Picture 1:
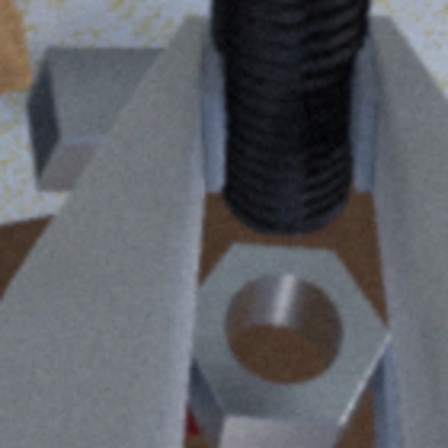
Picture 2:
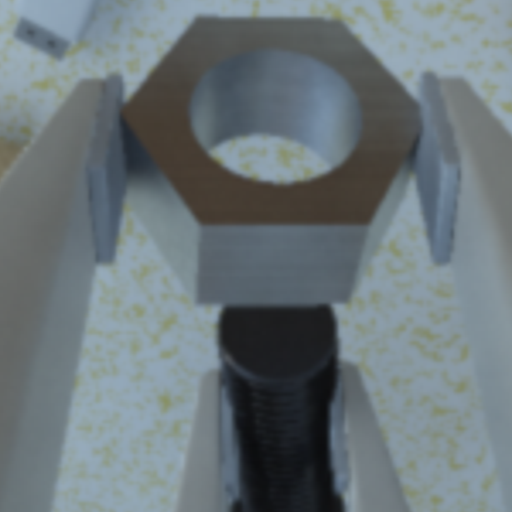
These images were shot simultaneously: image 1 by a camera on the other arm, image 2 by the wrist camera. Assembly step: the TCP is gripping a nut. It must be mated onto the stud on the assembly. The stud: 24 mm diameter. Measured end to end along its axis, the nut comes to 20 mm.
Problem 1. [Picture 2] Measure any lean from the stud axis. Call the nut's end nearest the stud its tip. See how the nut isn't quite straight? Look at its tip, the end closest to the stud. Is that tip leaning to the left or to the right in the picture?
Left
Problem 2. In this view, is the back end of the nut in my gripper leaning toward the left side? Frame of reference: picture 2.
No
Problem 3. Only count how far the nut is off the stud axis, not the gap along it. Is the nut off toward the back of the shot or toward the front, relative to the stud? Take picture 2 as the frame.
Toward the front
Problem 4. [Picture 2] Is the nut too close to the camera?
Yes.
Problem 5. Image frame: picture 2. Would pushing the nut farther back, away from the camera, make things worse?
No
